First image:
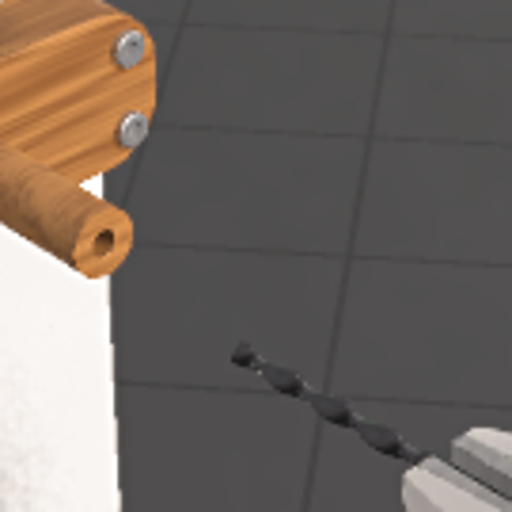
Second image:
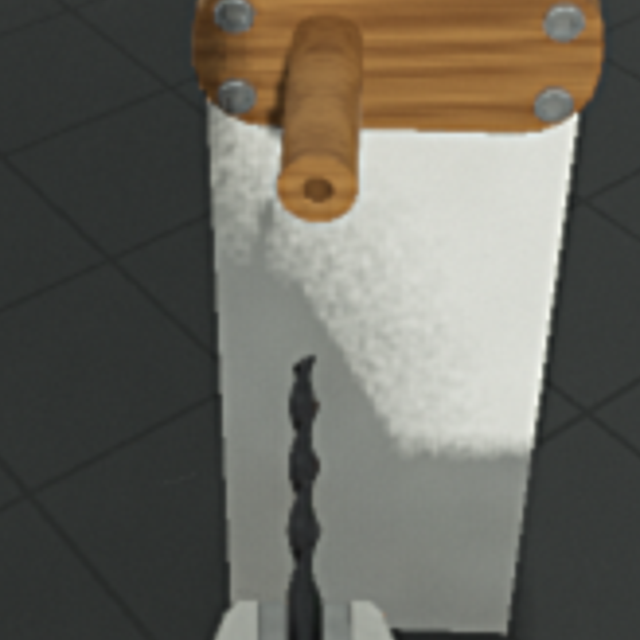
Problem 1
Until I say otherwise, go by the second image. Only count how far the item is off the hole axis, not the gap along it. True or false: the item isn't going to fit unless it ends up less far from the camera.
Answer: True

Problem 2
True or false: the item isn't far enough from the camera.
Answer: False

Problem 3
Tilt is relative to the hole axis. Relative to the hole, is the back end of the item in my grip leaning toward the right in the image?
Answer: Yes

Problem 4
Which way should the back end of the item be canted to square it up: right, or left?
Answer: It should be canted left.

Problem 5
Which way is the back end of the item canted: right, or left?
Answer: It's canted right.

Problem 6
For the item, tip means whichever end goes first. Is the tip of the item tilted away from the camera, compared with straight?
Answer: No

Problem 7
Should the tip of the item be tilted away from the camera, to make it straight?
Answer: Yes
